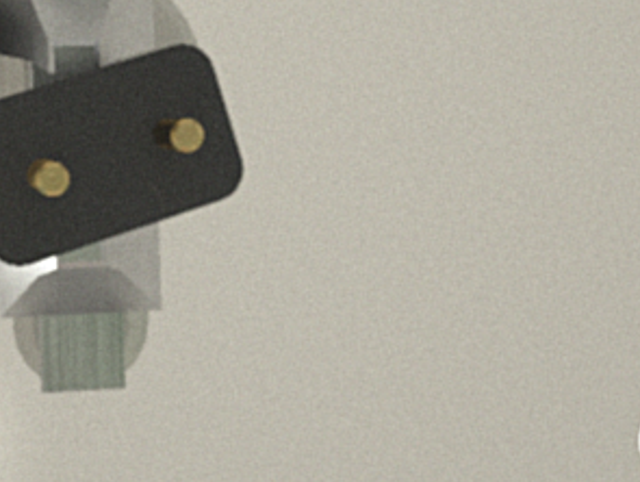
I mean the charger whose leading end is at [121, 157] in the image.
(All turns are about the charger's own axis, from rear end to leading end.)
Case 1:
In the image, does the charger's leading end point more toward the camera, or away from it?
toward

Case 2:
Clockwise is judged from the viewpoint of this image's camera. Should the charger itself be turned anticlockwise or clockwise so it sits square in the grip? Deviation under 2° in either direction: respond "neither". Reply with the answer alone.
clockwise

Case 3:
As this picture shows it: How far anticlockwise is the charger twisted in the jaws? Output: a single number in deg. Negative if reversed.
15
